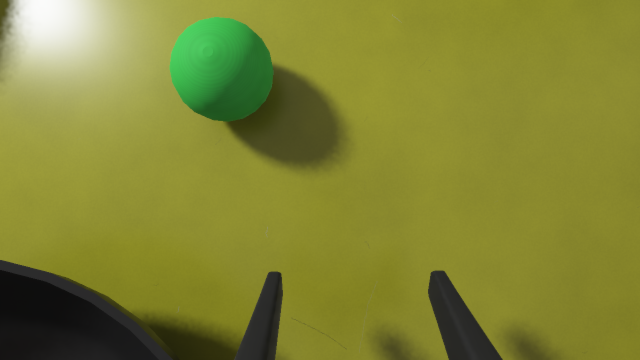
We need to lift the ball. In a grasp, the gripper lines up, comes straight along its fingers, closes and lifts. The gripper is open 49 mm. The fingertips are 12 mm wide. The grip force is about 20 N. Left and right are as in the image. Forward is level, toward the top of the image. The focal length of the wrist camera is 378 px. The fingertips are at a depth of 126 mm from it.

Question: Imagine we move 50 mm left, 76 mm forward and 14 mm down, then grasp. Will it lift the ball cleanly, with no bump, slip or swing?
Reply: Yes.
